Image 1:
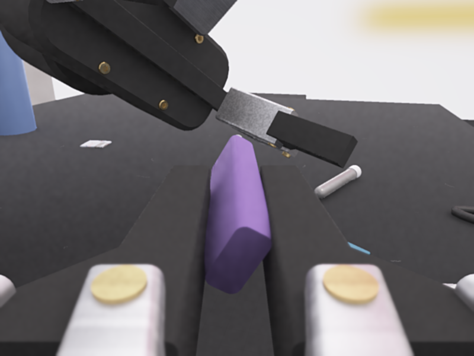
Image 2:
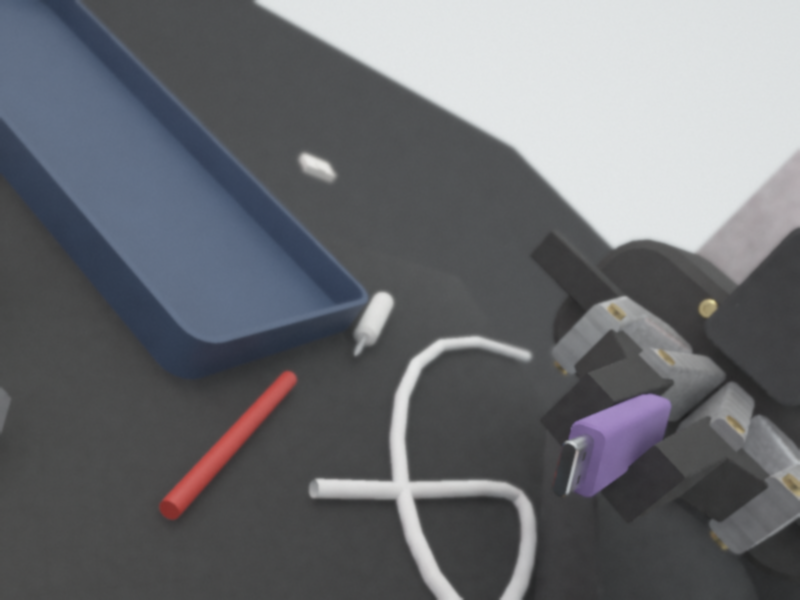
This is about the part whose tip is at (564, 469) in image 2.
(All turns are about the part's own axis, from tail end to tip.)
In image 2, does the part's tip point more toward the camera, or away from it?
toward
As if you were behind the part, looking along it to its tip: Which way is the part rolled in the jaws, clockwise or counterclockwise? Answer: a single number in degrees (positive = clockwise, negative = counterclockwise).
31
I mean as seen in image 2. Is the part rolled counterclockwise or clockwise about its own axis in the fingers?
counterclockwise
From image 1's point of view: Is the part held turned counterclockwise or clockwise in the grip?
clockwise
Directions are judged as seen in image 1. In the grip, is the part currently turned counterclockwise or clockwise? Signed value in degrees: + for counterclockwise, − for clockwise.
-31
